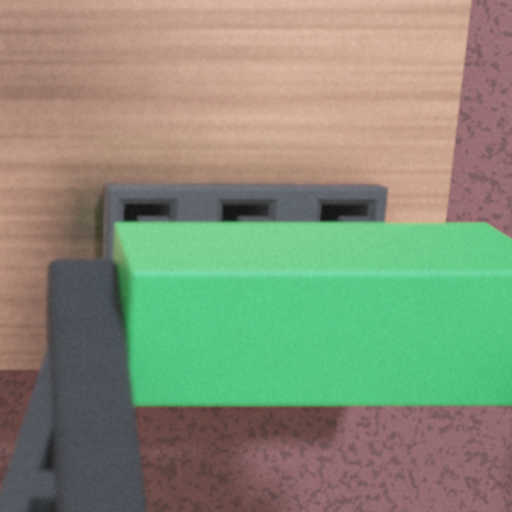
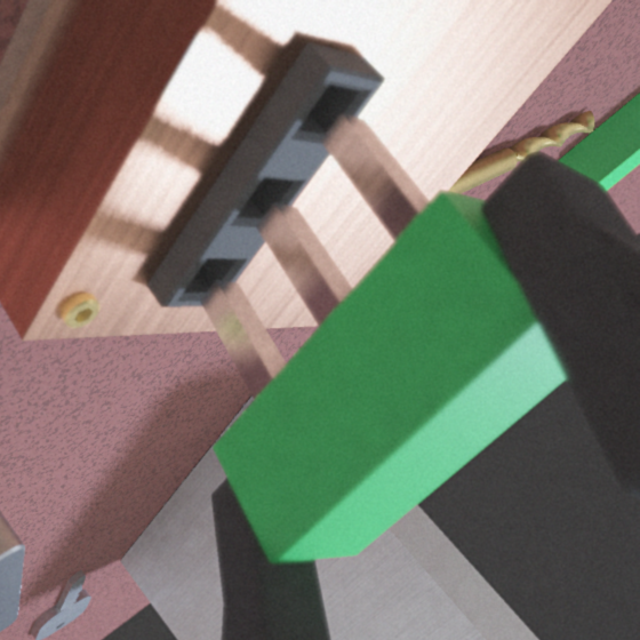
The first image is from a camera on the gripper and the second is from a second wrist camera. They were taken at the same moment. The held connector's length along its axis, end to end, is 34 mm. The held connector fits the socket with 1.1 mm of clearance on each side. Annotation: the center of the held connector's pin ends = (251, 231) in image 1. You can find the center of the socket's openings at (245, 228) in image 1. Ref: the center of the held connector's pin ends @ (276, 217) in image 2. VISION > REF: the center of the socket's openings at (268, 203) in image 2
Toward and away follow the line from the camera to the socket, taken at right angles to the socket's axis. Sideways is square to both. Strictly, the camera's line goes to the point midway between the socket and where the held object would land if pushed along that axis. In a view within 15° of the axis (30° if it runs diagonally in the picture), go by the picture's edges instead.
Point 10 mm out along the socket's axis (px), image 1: (264, 241)
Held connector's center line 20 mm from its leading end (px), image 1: (296, 288)
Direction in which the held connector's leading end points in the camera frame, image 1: [0.00, -0.39, 0.92]
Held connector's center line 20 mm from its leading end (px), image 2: (363, 349)
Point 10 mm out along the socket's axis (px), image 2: (318, 264)
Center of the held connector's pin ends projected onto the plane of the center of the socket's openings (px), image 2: (266, 204)
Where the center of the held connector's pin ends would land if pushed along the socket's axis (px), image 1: (247, 228)

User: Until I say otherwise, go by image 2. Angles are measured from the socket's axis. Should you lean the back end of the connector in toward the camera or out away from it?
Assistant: away

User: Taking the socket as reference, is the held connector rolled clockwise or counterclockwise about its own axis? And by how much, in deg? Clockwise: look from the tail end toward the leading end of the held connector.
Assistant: 0°

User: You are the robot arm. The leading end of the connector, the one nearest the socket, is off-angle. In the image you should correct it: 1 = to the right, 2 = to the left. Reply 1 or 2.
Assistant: 2

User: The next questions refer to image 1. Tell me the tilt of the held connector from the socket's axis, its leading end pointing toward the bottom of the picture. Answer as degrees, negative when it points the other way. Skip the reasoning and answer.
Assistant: -8

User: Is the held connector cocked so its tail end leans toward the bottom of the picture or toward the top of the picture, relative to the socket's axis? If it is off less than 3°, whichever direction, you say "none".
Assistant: Down
